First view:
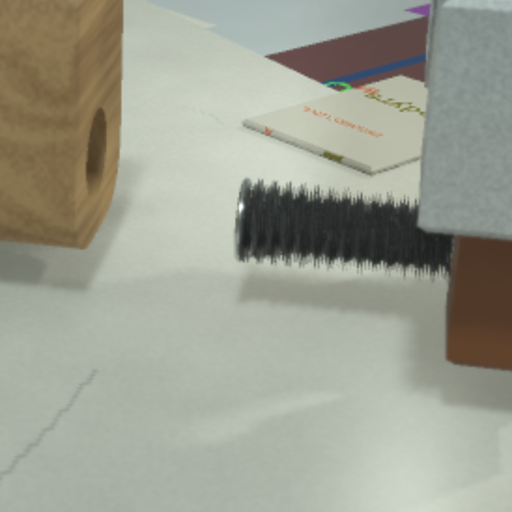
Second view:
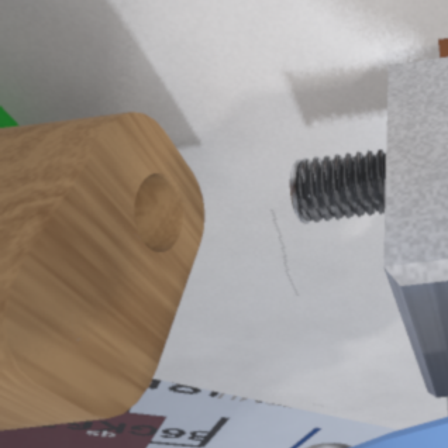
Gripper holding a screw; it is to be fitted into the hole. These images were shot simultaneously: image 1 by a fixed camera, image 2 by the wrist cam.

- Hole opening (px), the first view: (96, 153)
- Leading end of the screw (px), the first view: (239, 219)
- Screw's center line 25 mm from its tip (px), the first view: (427, 238)
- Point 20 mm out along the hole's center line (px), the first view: (239, 167)
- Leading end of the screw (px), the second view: (300, 191)
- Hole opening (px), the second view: (160, 212)
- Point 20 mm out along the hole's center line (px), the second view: (280, 197)
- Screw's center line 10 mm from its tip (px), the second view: (355, 184)
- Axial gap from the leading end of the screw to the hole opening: 0.021 m
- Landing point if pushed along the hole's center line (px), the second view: (185, 205)
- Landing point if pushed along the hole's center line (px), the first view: (88, 204)

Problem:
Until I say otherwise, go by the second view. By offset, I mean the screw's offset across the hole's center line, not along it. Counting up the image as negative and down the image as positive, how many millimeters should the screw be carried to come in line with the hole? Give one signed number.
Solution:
+1 mm

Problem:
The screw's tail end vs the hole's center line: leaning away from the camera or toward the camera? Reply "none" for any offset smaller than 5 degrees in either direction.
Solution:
none

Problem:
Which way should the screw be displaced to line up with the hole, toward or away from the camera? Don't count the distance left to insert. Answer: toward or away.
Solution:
toward

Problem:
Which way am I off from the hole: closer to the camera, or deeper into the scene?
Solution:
Deeper into the scene.

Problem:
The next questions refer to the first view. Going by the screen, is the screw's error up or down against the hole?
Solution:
The error is down on the screen.

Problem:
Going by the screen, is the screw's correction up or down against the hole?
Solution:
The correction is up on the screen.
